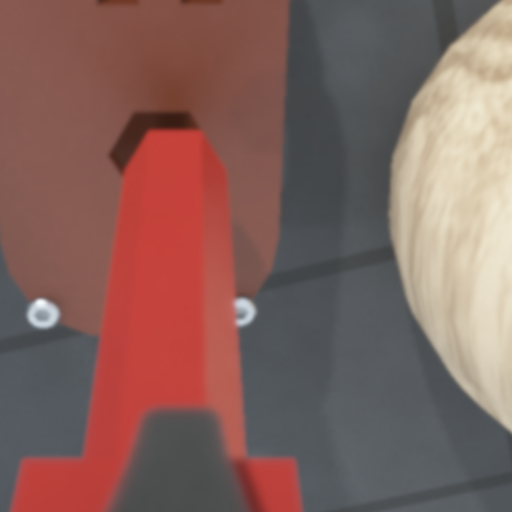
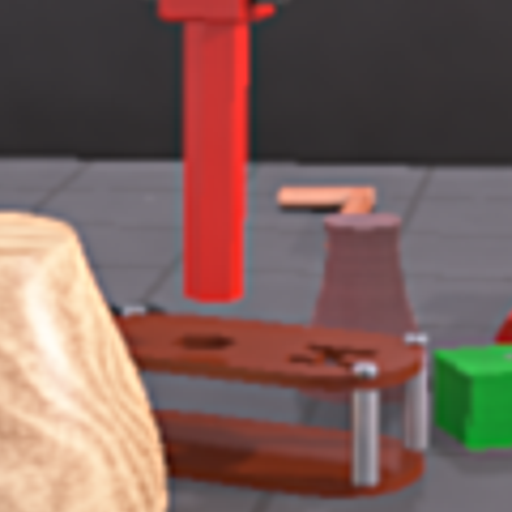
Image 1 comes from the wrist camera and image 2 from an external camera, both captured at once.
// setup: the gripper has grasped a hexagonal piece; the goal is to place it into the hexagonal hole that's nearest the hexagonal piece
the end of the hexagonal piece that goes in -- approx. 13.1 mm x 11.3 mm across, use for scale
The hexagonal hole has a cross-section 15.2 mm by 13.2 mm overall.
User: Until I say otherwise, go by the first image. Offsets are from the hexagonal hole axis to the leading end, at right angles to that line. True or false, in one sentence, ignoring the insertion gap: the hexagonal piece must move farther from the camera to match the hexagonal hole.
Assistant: True, it must move farther from the camera.

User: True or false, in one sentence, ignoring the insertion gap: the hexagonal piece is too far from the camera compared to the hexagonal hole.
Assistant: False, it is not too far from the camera.

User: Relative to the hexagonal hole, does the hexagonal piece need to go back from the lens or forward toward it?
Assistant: Back from the lens, 3.2 mm.

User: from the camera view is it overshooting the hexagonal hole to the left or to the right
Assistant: to the right

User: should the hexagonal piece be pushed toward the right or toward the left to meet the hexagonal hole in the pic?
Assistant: toward the left
